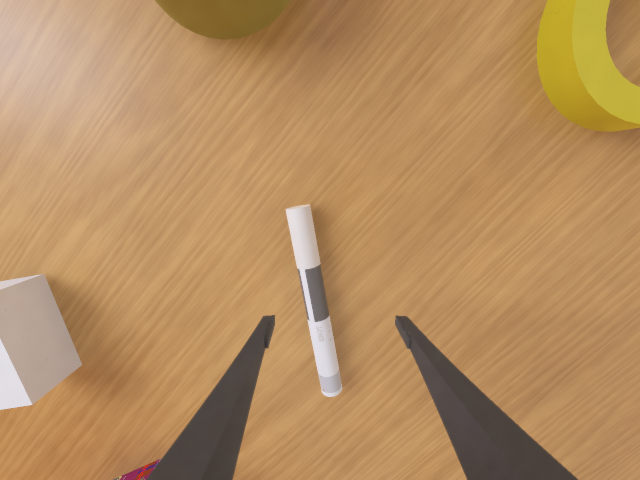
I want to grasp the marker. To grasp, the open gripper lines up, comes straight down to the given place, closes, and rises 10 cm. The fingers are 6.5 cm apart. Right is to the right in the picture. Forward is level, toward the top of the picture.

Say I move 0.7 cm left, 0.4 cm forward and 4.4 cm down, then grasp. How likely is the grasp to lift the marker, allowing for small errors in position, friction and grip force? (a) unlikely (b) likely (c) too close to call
c

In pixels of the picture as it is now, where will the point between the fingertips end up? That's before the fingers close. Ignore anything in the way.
[321, 281]

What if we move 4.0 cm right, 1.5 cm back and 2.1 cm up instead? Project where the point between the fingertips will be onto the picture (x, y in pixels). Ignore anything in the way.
[420, 368]

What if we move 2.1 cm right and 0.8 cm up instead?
[376, 326]
